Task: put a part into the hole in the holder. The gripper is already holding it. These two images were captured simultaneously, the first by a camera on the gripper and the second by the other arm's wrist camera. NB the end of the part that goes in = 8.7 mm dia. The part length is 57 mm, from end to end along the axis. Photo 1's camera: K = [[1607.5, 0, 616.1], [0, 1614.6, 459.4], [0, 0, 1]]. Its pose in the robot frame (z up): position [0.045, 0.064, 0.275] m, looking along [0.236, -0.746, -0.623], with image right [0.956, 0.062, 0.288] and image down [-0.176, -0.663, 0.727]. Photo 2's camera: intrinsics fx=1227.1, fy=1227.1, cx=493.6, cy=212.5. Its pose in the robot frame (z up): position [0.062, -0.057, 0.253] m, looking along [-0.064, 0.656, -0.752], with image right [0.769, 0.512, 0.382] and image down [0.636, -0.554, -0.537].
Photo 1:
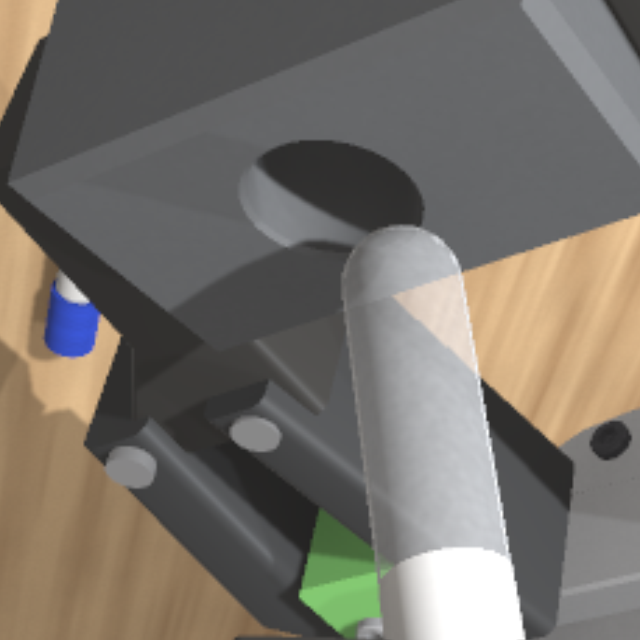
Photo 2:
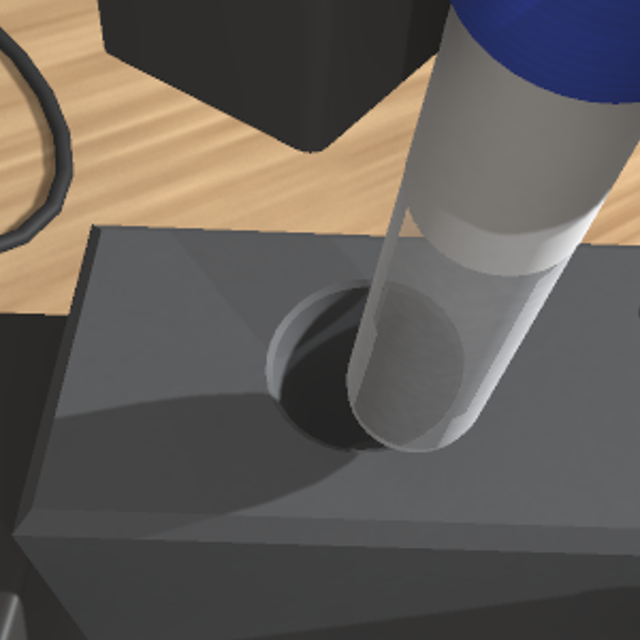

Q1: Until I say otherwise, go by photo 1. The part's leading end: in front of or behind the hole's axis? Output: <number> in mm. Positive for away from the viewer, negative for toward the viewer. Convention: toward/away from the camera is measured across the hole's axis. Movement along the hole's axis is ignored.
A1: 1.1
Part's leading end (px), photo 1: (395, 239)
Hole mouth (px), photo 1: (332, 203)
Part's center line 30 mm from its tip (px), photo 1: (449, 605)
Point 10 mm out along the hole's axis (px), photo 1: (316, 314)
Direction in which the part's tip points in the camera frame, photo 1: [-0.18, -0.85, 0.49]
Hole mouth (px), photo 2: (365, 361)
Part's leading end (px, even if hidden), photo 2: (406, 405)
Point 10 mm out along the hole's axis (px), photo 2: (359, 282)
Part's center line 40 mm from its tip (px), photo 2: (566, 31)
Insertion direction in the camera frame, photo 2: [-0.04, 0.59, 0.81]
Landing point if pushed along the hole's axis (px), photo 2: (407, 416)
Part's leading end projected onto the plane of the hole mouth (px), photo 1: (397, 222)
